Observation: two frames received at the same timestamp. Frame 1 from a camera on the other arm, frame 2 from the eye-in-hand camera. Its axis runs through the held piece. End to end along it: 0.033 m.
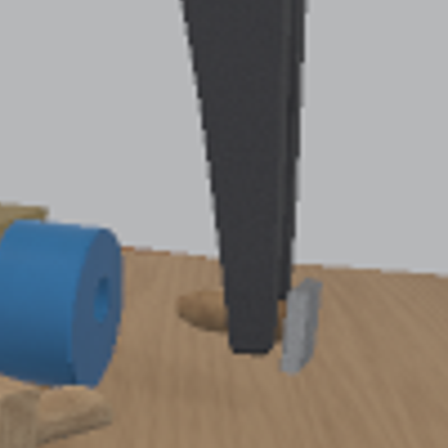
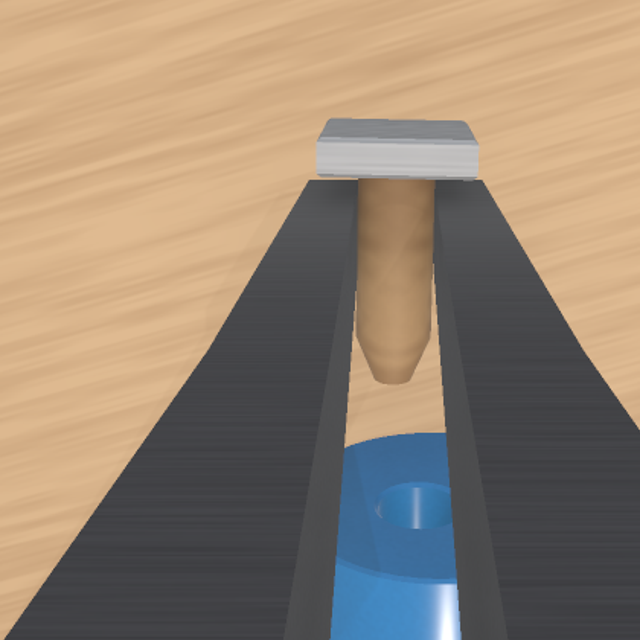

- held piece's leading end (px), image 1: (178, 305)
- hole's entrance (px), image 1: (102, 299)
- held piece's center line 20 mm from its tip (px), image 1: (259, 318)
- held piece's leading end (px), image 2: (392, 377)
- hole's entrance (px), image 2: (419, 504)
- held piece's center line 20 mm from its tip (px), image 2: (395, 228)
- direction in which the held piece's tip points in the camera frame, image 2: [-0.02, 0.98, 0.20]
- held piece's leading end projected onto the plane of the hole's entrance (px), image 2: (392, 504)
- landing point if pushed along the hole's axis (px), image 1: (107, 296)
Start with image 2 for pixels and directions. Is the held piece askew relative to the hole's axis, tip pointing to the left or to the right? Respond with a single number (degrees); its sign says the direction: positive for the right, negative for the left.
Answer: -1
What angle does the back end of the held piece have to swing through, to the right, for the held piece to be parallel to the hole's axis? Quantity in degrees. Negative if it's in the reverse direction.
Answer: -1
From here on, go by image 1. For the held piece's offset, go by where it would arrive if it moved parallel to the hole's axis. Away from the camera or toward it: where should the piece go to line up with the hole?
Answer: Toward it
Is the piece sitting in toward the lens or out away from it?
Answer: out
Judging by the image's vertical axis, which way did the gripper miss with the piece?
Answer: Up
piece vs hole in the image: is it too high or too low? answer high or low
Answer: high
